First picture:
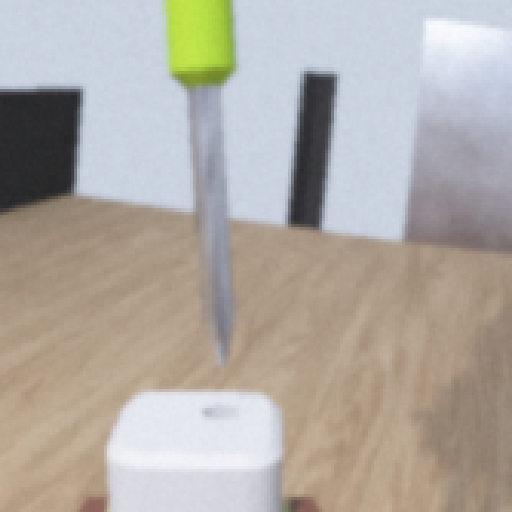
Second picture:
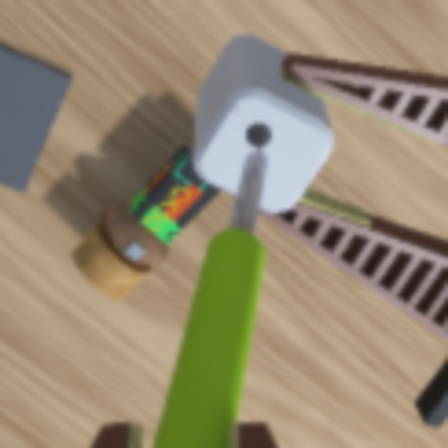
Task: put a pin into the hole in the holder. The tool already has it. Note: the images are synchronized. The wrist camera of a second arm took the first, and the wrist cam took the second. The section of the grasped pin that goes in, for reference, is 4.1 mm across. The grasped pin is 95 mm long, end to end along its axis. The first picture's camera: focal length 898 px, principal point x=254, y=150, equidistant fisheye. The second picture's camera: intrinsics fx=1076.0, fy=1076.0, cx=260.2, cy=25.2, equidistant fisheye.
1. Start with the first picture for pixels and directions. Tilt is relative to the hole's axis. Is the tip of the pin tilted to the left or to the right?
The tip is tilted to the right.
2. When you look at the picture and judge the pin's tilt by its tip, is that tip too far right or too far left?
The tip is too far right.
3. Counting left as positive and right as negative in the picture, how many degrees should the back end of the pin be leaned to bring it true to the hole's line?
-3°
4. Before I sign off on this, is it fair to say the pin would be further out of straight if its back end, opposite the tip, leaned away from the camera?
Yes
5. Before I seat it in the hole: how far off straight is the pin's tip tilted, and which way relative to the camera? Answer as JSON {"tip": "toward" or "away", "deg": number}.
{"tip": "toward", "deg": 7}
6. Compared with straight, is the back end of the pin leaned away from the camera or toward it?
Away from the camera
